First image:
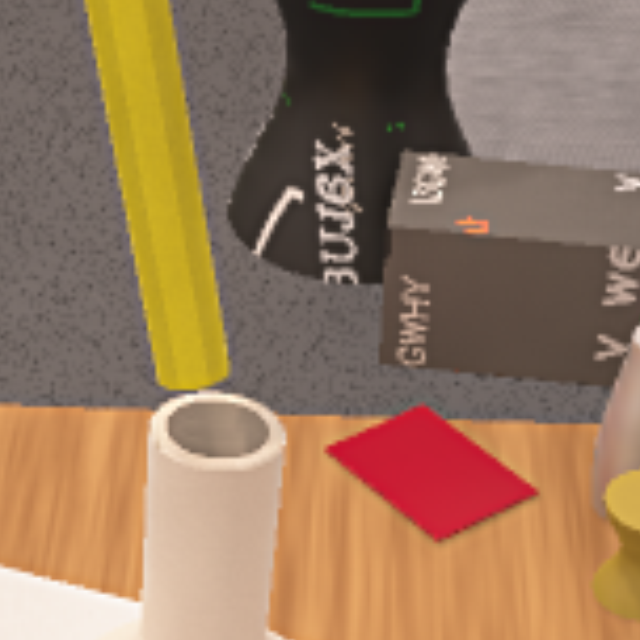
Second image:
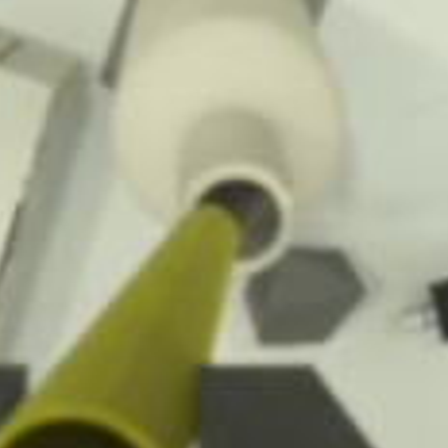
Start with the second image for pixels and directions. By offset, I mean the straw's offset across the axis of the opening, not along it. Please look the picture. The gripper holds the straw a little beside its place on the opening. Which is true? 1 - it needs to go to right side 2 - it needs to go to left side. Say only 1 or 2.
1
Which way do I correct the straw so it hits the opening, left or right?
right
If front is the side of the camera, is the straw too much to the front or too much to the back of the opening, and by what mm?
Too much to the front, 1.0 mm.
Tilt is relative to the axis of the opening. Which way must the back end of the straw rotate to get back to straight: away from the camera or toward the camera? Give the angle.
Away from the camera, 15°
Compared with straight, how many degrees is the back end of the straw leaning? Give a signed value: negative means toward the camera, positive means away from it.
-15°
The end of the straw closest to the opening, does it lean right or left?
It leans right.
